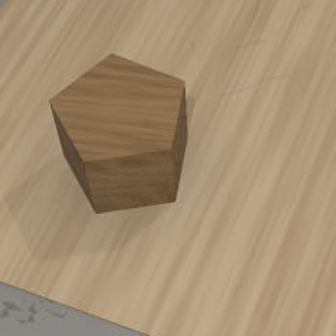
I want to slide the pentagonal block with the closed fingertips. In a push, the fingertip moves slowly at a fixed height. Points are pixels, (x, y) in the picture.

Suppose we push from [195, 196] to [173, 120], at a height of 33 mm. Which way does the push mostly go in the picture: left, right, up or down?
up

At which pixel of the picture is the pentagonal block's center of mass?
[124, 136]

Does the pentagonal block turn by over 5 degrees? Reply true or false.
true
